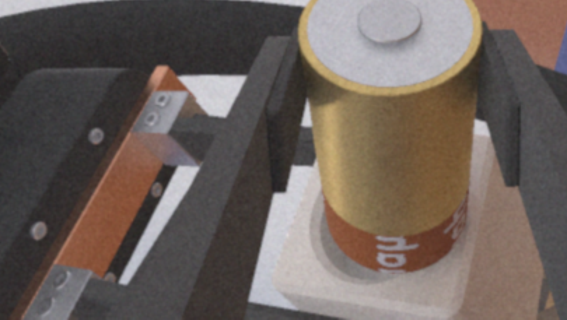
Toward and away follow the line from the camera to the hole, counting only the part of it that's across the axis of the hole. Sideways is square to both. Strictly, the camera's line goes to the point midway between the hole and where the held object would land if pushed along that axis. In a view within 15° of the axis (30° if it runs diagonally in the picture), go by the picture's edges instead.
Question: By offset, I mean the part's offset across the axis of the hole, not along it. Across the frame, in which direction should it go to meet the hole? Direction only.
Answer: left
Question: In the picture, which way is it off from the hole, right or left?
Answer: right
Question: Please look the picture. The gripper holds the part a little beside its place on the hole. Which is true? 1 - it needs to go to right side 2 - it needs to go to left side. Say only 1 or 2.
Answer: 2
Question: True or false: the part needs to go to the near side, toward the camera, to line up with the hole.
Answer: False
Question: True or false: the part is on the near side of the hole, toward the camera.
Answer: True
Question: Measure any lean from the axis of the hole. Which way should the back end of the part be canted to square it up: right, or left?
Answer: It should be canted left.
